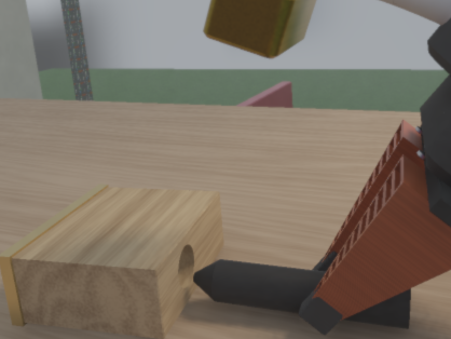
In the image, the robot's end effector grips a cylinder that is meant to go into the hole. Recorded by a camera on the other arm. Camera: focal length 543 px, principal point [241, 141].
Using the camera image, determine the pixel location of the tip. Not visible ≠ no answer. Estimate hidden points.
[194, 277]
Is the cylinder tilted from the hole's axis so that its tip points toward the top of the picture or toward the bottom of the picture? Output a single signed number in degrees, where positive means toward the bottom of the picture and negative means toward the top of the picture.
-2
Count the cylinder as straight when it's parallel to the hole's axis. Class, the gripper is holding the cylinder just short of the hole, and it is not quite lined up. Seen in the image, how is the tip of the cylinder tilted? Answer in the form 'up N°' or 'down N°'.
up 2°
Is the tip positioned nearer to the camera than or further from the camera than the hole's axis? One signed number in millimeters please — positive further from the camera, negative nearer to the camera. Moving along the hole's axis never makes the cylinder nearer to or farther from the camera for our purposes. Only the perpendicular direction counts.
2
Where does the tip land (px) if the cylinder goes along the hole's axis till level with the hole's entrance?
[186, 276]
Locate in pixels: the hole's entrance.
[186, 266]
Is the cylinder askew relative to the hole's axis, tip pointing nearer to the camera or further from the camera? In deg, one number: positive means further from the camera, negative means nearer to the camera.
-1
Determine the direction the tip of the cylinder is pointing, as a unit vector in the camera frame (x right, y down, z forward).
[-0.96, -0.06, 0.27]
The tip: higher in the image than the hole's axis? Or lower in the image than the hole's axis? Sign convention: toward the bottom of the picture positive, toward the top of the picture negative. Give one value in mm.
5
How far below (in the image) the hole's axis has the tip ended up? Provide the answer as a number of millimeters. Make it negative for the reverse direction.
5
